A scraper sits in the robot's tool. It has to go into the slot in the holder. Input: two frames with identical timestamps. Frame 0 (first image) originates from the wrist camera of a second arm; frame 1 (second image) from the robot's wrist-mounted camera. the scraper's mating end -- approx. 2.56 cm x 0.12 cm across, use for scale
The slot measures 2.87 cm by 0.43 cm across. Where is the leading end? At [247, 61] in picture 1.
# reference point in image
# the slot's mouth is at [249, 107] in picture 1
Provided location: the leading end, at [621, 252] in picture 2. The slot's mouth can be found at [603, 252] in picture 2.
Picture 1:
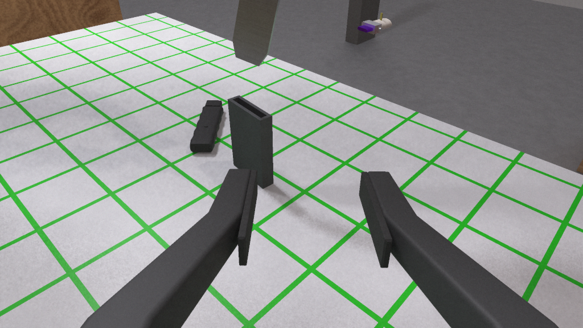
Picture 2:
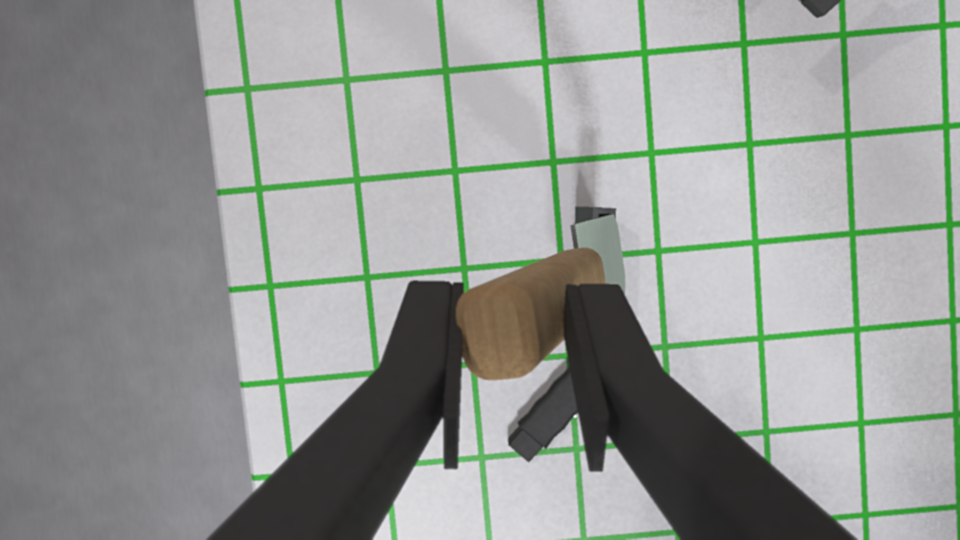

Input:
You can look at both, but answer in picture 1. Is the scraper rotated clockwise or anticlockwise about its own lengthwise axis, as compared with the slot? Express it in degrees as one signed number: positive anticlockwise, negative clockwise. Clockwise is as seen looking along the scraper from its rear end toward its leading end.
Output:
10
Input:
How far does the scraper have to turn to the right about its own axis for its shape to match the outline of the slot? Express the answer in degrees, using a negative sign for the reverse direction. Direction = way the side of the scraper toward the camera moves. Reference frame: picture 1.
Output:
-10
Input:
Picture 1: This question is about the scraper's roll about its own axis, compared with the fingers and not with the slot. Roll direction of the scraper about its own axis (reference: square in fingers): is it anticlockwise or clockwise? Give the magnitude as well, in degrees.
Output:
11° anticlockwise
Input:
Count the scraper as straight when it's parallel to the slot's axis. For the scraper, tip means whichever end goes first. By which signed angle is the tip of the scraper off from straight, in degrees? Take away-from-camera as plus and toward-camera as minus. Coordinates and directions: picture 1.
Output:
-12°
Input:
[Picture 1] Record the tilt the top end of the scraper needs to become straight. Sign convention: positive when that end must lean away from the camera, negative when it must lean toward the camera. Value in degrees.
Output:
-12°
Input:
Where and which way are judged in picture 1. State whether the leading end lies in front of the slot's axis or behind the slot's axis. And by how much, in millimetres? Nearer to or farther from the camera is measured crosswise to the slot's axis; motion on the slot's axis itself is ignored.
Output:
2.4 mm in front
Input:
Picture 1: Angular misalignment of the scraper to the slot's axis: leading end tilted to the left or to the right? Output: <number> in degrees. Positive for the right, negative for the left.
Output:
-14
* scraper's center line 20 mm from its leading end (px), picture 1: [254, 23]
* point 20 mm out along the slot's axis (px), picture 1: [247, 75]
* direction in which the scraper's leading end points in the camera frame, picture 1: [-0.23, 0.89, 0.39]
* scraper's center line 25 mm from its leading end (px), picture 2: [610, 259]
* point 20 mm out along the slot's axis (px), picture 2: [612, 256]
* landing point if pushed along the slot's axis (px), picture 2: [606, 246]
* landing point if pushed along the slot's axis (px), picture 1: [249, 109]
